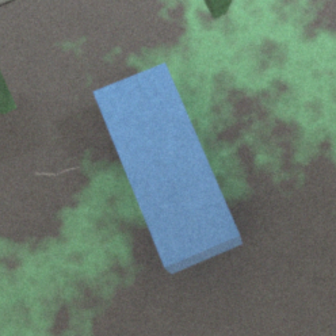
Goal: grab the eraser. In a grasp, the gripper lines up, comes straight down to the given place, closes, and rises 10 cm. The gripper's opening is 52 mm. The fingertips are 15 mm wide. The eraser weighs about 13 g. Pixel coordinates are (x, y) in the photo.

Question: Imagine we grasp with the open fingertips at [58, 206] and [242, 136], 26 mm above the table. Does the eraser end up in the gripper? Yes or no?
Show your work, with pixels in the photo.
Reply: Way in: clear.
Between the pads: nothing. They close 14 mm short of it.
Answer: No
